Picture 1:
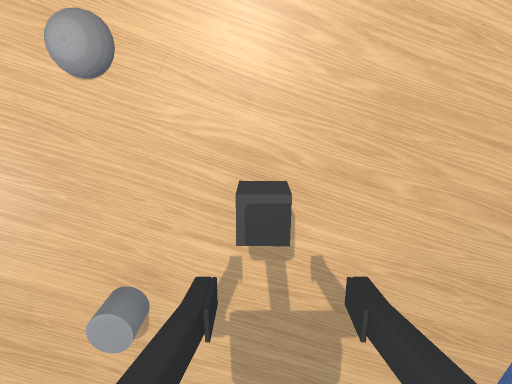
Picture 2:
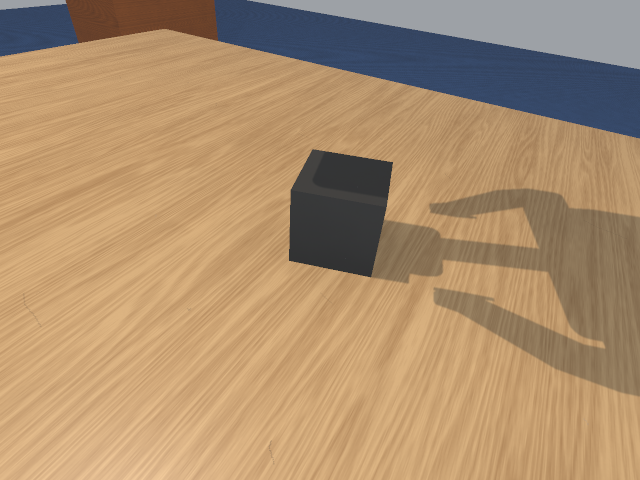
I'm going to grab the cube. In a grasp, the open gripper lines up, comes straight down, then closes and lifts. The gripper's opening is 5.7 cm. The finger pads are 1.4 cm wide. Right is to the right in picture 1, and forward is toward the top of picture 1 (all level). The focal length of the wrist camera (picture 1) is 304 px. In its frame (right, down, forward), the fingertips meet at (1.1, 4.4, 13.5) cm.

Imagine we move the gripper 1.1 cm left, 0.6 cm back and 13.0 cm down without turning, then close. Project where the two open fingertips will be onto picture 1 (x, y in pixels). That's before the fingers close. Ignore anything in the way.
(224, 207) and (290, 207)

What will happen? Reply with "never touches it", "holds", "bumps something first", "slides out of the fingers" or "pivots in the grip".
holds

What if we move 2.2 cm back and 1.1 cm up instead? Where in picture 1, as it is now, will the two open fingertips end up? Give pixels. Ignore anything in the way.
(216, 349) and (347, 349)

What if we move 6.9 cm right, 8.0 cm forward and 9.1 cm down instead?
(335, 104) and (422, 104)
